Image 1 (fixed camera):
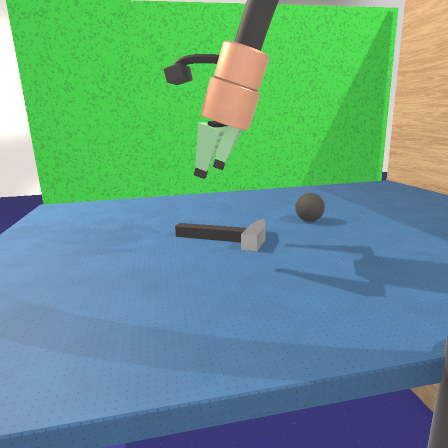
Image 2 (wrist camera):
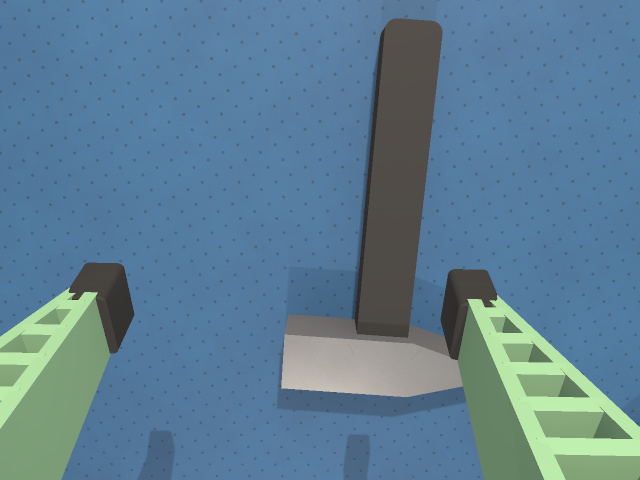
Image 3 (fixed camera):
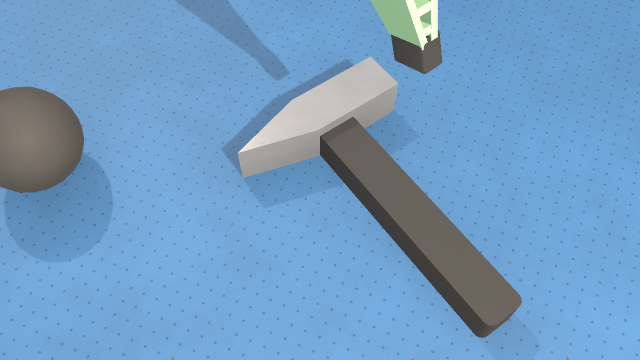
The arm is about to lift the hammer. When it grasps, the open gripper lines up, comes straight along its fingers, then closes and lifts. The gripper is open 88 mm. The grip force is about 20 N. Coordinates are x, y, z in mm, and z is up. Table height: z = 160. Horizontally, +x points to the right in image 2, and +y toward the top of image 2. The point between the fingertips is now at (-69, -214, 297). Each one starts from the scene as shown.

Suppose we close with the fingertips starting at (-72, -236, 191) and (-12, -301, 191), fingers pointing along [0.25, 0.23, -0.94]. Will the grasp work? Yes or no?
No

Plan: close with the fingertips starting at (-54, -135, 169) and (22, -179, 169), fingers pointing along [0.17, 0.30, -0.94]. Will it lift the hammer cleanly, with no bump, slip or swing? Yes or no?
No

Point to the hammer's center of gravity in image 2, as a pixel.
(372, 342)

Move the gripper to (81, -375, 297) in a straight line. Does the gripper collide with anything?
No
